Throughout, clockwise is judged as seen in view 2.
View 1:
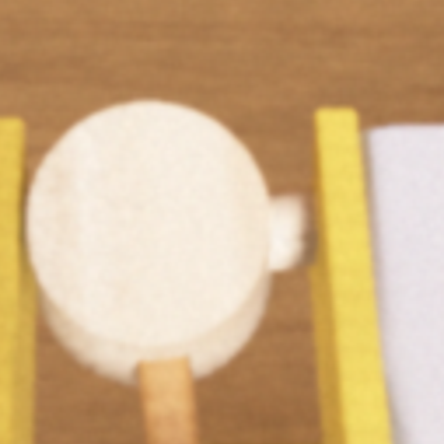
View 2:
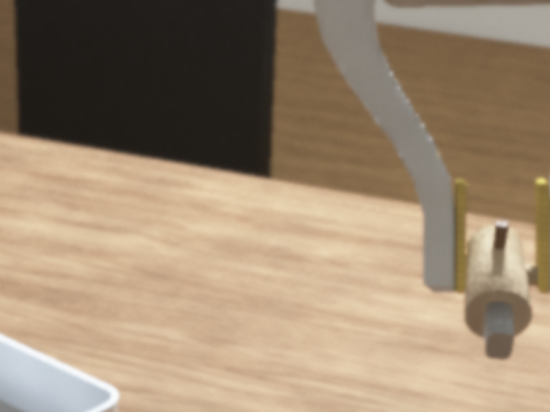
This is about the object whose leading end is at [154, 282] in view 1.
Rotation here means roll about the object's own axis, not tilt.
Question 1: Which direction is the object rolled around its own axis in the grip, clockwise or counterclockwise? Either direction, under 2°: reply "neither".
Clockwise
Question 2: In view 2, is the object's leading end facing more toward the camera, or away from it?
Toward
